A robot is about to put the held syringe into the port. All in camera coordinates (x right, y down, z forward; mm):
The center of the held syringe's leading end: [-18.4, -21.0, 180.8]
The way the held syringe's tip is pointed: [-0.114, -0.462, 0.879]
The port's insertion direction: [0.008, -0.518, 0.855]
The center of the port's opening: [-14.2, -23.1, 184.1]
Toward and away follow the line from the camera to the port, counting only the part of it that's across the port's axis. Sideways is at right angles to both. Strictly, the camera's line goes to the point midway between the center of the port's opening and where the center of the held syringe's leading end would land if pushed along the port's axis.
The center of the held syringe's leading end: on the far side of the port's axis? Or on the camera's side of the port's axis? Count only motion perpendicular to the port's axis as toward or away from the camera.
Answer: Far side

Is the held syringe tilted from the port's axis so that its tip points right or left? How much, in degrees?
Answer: 6.1° left

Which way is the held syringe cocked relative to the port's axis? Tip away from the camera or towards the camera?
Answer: Away

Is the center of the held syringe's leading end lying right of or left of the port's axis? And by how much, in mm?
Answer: 4.1 mm left
